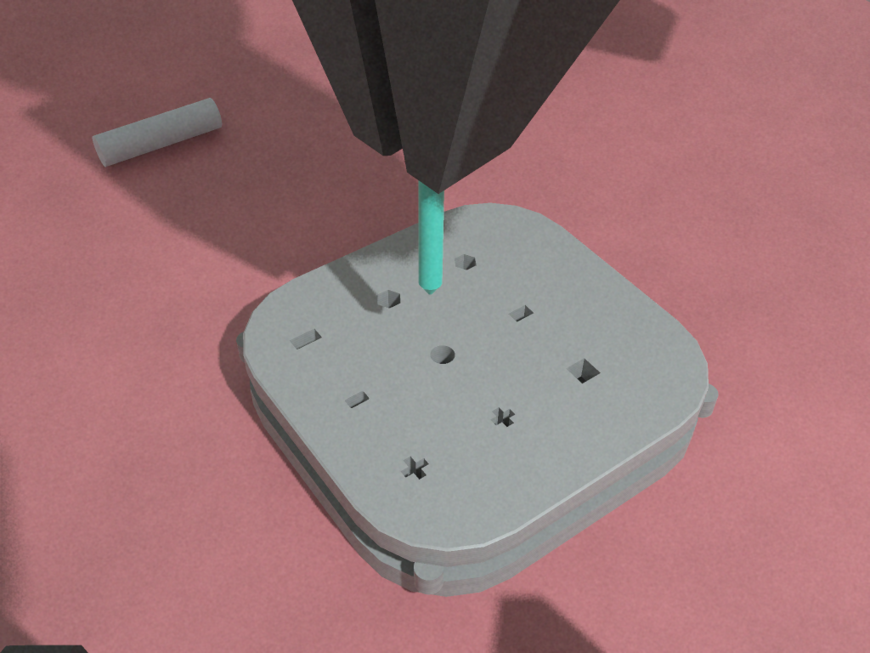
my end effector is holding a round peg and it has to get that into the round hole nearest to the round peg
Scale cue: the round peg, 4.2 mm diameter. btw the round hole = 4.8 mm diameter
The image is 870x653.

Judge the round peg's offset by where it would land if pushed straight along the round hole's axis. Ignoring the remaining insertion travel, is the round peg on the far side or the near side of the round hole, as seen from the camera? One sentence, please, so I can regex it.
It is on the near side.

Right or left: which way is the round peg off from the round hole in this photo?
It's off to the left.

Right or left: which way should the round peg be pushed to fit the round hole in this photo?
It should be pushed to the right.

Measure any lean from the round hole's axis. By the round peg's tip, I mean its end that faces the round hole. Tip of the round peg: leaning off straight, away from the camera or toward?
Toward
